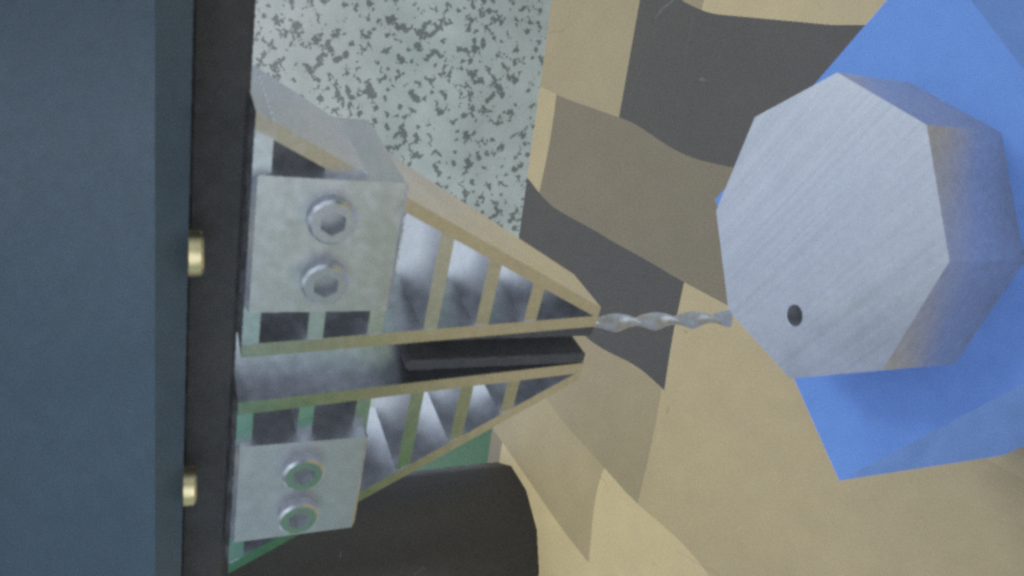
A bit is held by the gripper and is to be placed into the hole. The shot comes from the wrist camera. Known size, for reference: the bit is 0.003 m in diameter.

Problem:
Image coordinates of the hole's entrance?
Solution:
[794, 315]
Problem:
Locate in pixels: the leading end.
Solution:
[729, 318]
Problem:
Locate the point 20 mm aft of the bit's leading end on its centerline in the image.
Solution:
[631, 322]
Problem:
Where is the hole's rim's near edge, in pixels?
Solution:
[802, 315]
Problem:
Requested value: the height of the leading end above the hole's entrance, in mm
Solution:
10.6 mm
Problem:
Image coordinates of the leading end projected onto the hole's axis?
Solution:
[745, 317]
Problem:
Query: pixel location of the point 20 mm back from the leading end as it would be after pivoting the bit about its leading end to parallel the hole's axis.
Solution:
[631, 322]
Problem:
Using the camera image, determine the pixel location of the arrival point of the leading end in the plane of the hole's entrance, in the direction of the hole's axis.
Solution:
[777, 316]
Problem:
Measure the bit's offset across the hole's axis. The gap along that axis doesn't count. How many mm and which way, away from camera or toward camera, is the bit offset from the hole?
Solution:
4.1 mm away from the camera.
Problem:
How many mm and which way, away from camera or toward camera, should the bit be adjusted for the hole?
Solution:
4.1 mm toward the camera.
